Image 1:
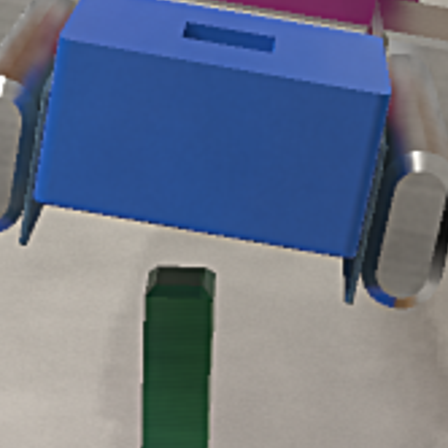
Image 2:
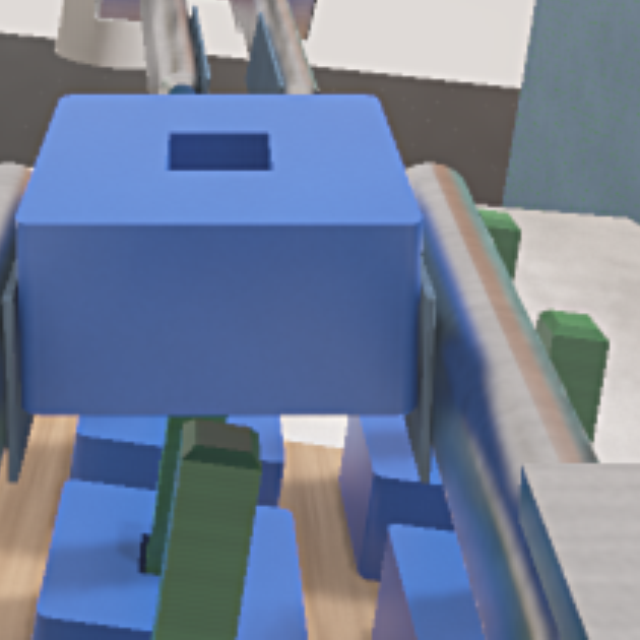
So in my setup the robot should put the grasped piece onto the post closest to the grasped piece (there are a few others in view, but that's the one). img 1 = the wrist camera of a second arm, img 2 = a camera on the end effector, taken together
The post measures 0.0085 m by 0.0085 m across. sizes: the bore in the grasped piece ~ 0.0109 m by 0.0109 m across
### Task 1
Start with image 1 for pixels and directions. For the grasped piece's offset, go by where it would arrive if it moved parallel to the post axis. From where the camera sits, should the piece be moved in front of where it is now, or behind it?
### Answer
behind
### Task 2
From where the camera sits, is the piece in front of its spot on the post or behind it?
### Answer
in front
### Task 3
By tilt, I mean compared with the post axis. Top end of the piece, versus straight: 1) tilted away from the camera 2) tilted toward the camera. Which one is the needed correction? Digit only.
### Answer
2
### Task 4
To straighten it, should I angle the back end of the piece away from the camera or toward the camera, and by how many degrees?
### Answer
Toward the camera, 6 degrees
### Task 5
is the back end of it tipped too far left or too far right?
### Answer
right
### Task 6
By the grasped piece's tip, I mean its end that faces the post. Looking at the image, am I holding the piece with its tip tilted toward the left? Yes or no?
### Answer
Yes
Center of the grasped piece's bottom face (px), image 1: (200, 192)
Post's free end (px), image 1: (180, 275)
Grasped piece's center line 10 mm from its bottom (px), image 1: (215, 112)
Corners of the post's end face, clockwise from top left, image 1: (158, 265), (206, 267), (203, 285), (155, 283)
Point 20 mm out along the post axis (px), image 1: (185, 122)
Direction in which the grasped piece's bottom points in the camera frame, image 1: [-0.15, 0.91, 0.38]
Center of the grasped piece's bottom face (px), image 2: (219, 319)
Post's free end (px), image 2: (223, 435)
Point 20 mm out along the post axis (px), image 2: (250, 253)
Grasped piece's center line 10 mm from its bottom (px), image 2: (219, 232)
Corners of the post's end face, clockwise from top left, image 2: (195, 418), (249, 426), (251, 452), (195, 444)
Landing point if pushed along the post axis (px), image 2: (203, 424)
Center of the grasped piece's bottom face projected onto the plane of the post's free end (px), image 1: (197, 282)
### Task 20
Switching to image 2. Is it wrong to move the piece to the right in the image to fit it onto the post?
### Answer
No
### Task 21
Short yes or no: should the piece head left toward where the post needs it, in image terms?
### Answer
No
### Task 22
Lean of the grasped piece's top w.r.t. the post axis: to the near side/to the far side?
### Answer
Near side
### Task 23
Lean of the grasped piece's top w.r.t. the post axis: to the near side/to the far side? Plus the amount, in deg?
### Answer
7 degrees to the near side
